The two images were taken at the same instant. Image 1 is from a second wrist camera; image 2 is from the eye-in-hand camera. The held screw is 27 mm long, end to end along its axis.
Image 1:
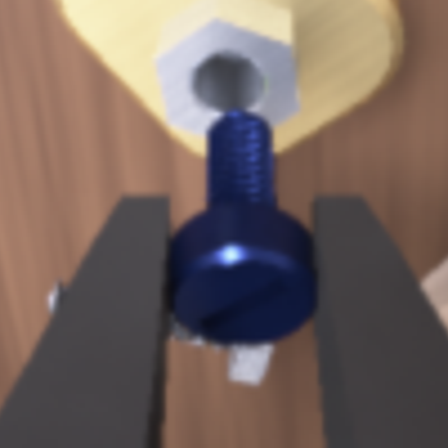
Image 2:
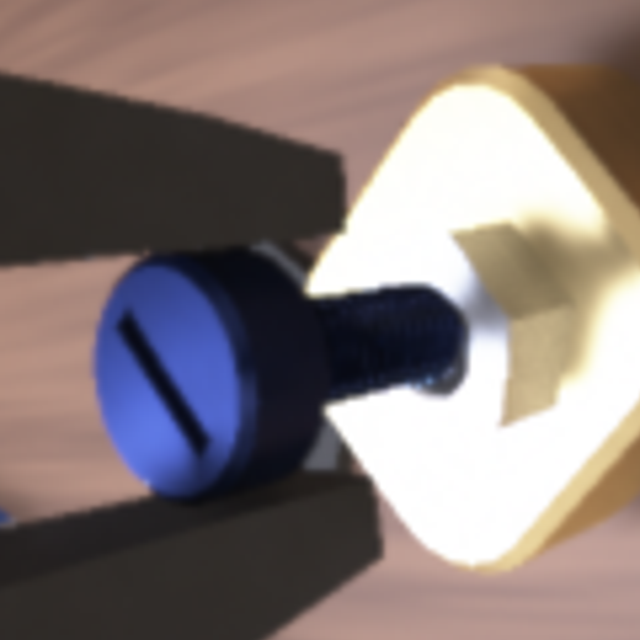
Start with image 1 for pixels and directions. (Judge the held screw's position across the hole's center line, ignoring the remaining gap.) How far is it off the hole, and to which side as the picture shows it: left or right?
2.0 mm to the right

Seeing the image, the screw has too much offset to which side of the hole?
The right

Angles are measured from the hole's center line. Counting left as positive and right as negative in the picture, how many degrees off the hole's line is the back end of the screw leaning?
-4°

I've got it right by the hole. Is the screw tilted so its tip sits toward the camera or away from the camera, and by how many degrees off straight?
Tip toward the camera, 6°

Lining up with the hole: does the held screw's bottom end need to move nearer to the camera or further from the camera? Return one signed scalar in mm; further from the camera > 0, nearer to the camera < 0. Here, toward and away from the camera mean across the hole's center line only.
-3.9
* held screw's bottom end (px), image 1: (239, 133)
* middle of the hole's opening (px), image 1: (228, 85)
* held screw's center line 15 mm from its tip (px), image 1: (241, 222)
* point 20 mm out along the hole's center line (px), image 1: (216, 184)
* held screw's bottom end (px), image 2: (424, 331)
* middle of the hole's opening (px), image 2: (427, 343)
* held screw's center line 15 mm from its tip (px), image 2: (291, 356)
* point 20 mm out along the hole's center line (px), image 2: (238, 397)
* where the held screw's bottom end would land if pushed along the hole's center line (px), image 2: (461, 321)
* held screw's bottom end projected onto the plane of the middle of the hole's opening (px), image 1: (241, 114)
